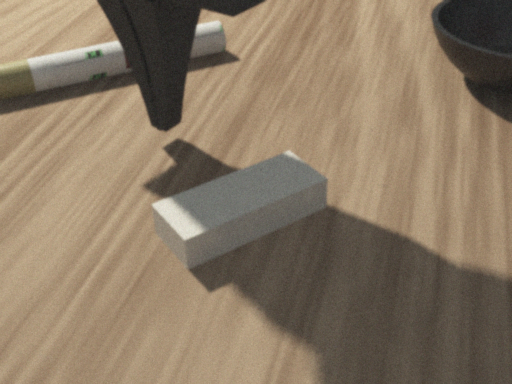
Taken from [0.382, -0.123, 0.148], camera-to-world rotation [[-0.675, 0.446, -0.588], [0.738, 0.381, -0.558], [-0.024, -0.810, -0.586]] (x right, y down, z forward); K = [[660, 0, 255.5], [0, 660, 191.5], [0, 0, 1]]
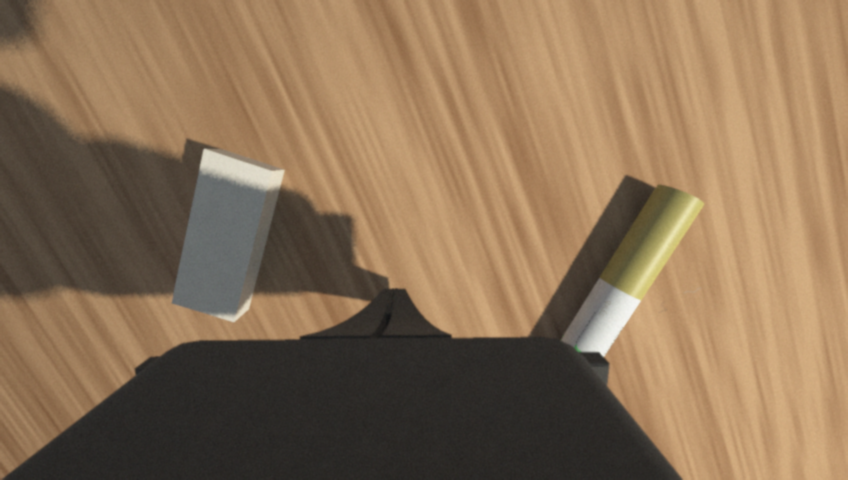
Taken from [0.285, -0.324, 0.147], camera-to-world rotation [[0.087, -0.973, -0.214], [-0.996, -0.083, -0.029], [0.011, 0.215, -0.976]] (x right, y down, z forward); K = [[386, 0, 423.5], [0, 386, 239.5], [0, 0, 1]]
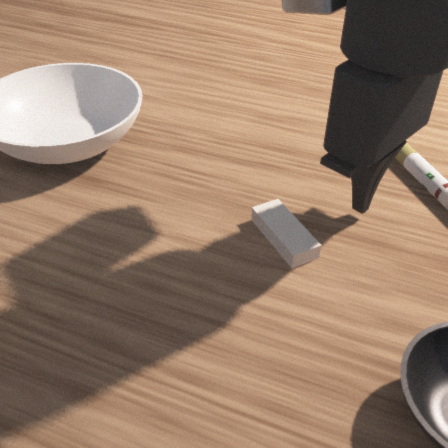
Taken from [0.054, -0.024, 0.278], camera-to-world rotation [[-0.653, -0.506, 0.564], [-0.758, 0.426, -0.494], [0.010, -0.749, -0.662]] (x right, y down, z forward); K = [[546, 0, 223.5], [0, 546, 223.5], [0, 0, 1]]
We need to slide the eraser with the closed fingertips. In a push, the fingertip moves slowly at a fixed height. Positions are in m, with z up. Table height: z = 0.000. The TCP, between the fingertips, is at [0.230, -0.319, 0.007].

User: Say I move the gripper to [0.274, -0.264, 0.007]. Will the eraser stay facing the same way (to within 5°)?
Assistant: No.

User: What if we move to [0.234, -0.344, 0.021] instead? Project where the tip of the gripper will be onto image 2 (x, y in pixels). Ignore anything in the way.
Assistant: [465, 311]

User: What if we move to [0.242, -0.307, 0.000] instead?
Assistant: [367, 264]
